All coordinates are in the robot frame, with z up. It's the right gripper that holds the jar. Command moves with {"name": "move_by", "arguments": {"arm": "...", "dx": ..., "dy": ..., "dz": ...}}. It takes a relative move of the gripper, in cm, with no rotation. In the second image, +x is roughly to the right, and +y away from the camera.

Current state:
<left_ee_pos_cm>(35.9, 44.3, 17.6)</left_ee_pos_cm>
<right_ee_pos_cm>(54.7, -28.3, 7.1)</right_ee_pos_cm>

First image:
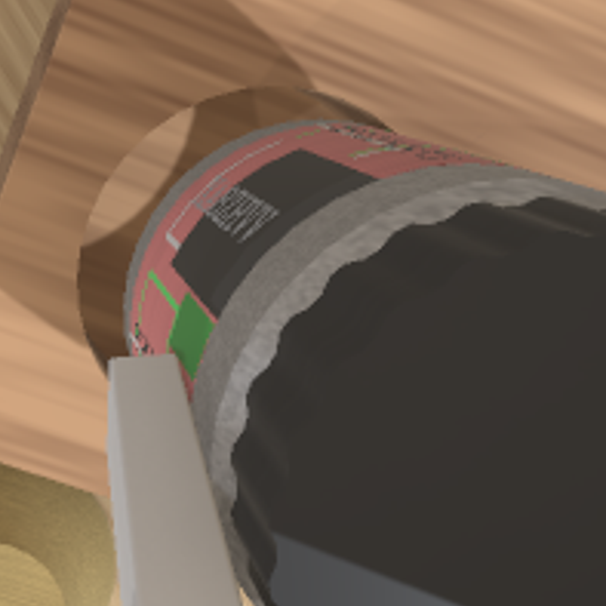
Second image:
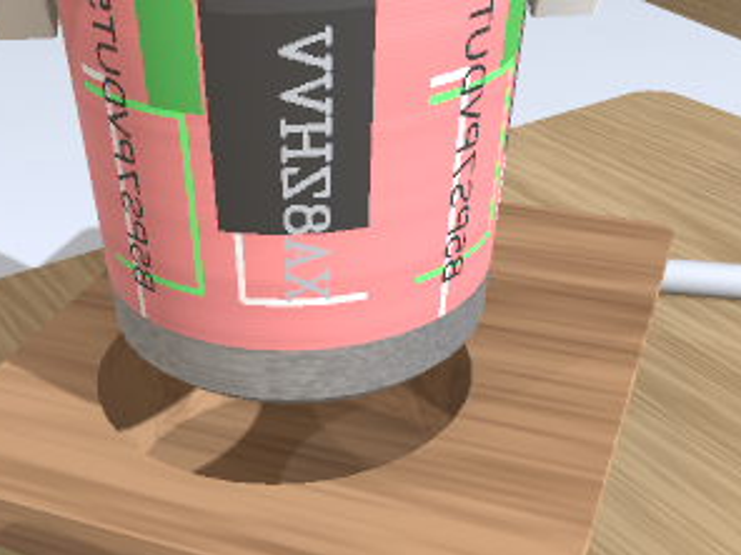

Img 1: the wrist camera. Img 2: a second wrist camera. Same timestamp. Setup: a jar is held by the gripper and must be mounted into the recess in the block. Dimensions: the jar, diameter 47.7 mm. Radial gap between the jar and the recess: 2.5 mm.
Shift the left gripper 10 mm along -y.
{"name": "move_by", "arguments": {"arm": "left", "dx": 0.0, "dy": -1.0, "dz": 0.0}}
